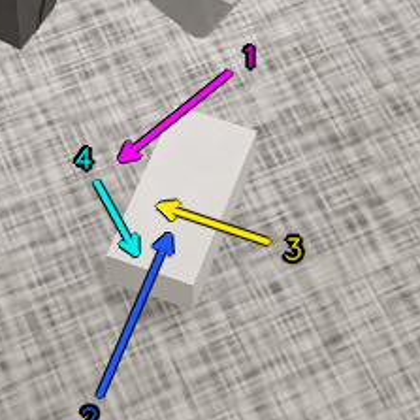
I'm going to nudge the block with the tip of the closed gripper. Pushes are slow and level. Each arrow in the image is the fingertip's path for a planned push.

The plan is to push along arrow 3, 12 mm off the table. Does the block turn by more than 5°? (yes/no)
yes
